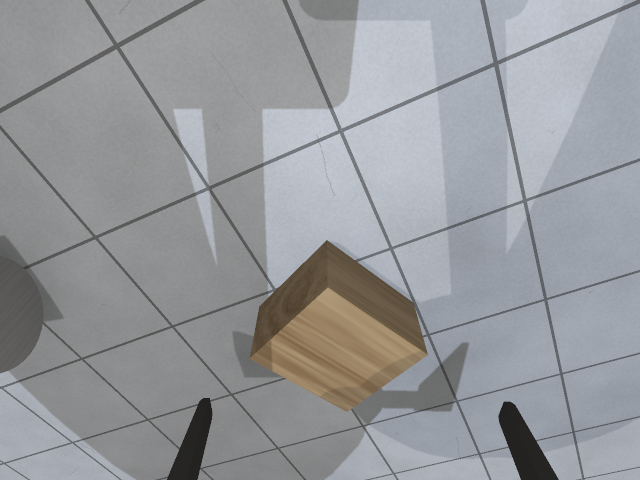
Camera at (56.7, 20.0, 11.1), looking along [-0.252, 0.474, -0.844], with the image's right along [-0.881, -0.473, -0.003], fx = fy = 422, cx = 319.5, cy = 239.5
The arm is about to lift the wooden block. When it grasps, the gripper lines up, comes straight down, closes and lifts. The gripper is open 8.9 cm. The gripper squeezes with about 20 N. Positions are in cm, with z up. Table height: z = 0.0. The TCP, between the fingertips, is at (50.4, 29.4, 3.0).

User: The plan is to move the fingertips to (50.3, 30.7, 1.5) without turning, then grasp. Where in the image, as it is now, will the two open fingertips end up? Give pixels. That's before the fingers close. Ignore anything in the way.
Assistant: (208, 388) and (461, 391)

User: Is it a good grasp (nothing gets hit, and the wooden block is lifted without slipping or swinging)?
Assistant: No.
